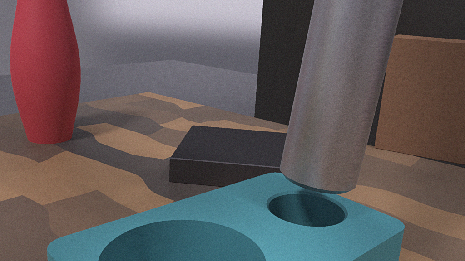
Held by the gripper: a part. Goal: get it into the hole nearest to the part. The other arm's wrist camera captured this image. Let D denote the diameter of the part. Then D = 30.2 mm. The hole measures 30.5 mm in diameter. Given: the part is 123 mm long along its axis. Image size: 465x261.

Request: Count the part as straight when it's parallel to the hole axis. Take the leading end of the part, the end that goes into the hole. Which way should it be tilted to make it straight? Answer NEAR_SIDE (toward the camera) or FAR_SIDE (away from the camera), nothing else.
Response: FAR_SIDE

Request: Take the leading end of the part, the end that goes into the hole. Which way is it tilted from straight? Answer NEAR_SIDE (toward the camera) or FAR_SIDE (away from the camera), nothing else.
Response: NEAR_SIDE

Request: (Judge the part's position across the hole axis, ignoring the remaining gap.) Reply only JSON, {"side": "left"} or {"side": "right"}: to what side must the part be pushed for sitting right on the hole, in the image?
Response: {"side": "left"}

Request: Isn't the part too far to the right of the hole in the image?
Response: Yes

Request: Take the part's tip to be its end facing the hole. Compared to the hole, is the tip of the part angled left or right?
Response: Left.

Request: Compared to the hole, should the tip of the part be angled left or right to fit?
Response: Right.

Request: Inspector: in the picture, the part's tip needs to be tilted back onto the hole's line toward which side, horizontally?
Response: Right
